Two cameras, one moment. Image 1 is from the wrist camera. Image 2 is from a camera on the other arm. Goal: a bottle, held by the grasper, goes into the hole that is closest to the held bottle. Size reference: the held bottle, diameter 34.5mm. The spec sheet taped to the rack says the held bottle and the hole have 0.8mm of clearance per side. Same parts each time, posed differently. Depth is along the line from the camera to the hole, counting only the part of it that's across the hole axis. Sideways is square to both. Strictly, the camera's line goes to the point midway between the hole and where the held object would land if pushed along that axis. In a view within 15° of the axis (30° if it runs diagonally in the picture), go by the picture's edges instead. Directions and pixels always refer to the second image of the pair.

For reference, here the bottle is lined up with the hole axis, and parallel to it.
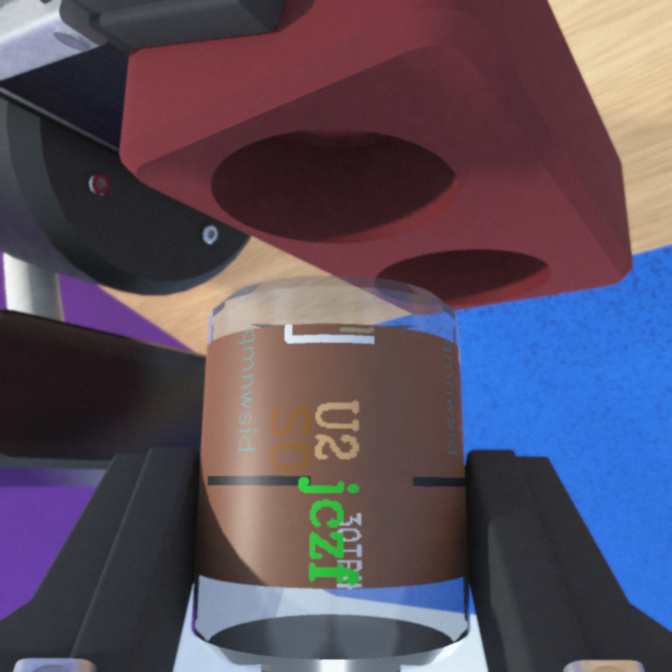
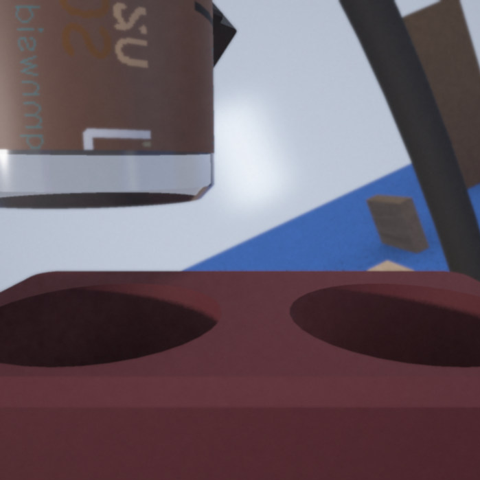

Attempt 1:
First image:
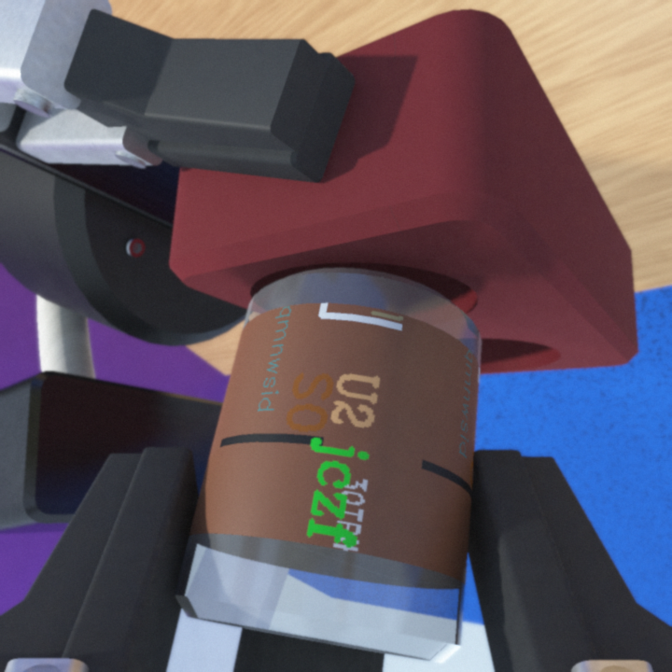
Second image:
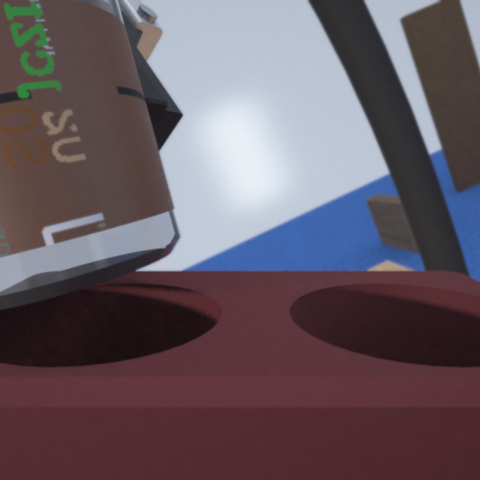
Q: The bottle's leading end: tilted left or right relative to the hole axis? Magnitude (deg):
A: 12 degrees right

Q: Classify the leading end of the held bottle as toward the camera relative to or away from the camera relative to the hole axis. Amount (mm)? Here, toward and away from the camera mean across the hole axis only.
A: 5 mm away

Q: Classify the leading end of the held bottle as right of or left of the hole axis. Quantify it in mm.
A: 3 mm left
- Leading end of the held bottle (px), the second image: (77, 275)
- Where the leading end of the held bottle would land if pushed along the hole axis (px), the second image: (79, 307)
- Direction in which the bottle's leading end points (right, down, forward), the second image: [0.24, 0.96, 0.15]

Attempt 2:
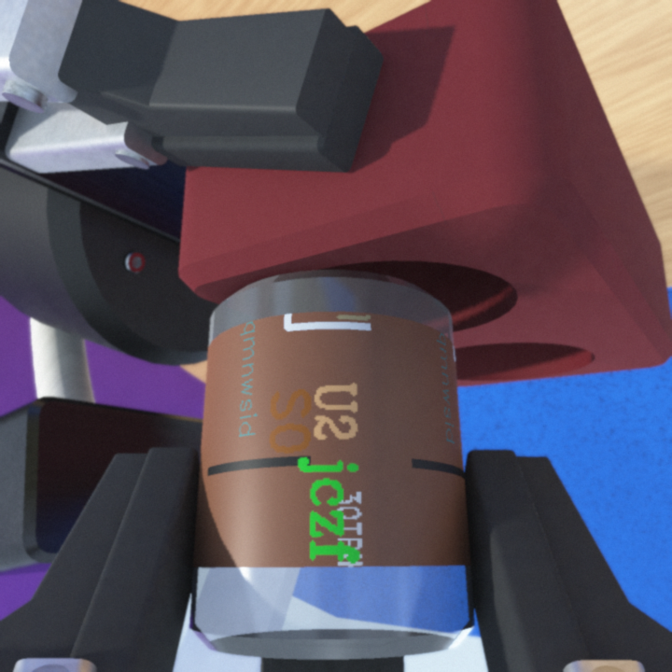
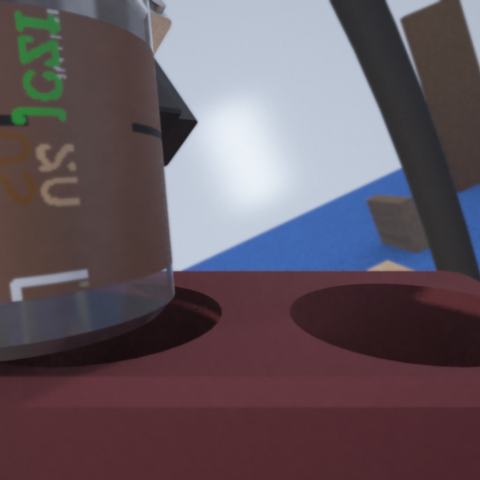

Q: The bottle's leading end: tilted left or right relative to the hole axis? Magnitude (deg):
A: 2 degrees right

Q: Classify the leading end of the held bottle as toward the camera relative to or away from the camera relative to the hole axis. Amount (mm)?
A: 5 mm toward

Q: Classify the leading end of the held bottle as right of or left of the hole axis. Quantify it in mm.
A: 7 mm left
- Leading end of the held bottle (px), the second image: (47, 320)
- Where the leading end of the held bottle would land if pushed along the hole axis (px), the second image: (48, 331)
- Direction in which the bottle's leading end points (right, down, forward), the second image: [0.07, 0.99, 0.12]

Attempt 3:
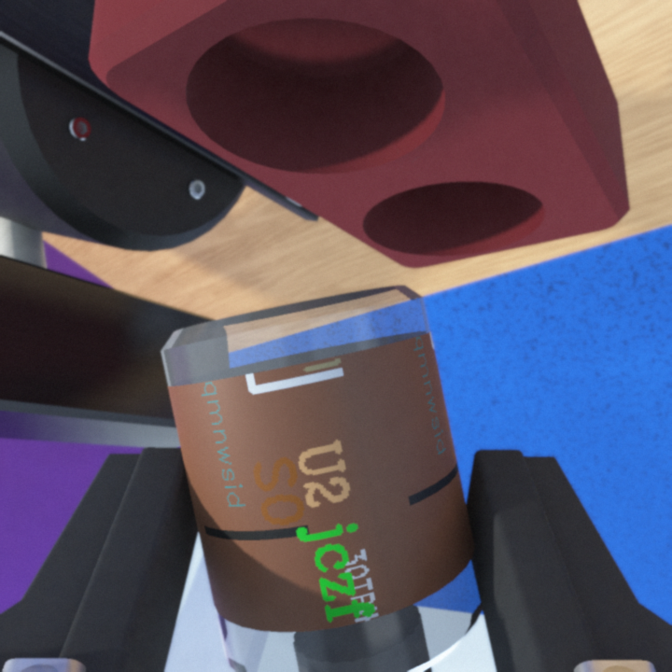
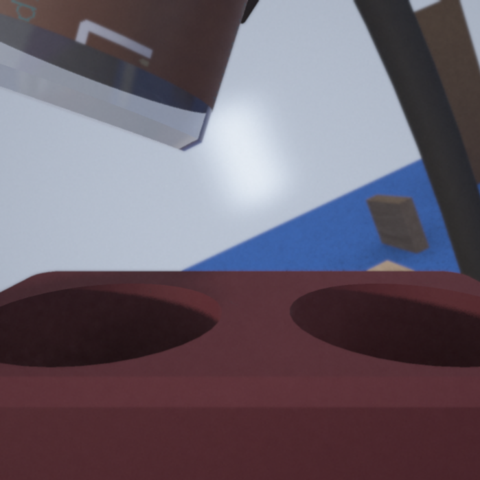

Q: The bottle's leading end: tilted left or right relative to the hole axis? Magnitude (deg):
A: 18 degrees left

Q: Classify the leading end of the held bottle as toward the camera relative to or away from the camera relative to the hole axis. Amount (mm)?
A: 2 mm toward

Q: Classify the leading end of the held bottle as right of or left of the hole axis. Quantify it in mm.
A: 2 mm left
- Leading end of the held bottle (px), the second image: (74, 113)
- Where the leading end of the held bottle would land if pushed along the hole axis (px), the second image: (88, 320)
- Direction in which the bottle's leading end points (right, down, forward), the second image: [-0.32, 0.94, 0.14]

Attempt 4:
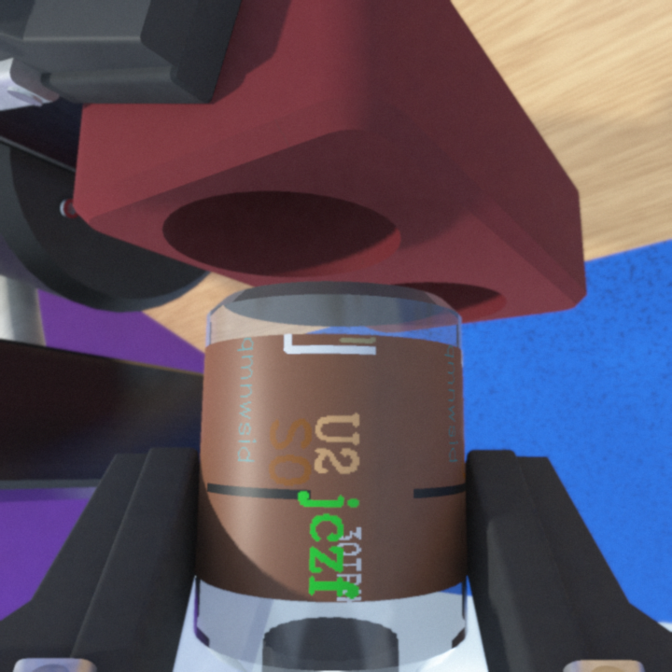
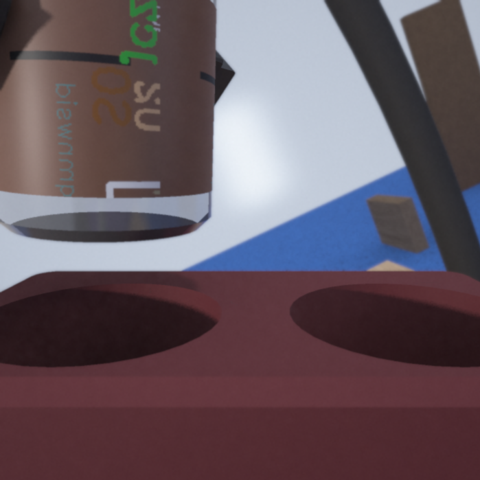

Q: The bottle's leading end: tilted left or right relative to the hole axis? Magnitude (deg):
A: 2 degrees left

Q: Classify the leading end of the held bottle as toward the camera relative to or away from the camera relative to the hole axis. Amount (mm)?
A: 11 mm away

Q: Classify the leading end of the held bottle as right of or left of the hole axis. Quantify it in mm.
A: 2 mm right
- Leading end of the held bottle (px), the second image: (109, 224)
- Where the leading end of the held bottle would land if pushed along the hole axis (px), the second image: (113, 294)
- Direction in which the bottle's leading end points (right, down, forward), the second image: [-0.04, 0.98, 0.21]

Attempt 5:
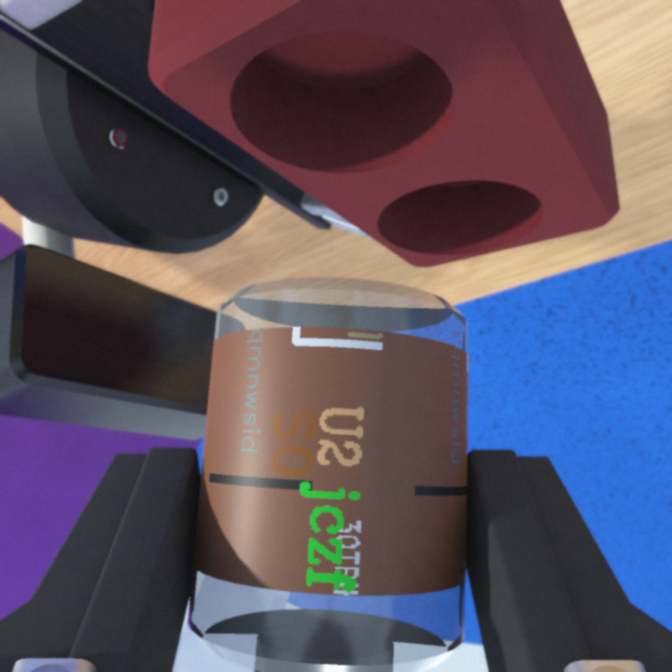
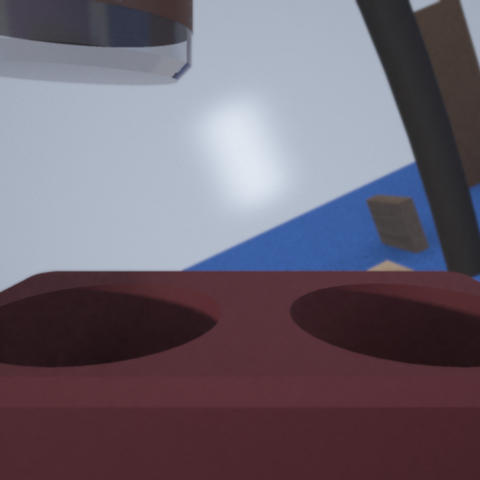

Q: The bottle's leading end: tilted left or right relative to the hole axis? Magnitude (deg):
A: 0 degrees

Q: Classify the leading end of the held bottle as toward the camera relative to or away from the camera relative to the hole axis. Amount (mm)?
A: 3 mm away

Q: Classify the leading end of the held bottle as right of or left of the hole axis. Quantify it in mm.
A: 2 mm left
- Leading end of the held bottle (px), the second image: (70, 75)
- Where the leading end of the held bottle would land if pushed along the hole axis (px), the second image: (86, 309)
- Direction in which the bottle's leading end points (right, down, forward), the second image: [-0.04, 0.96, 0.26]
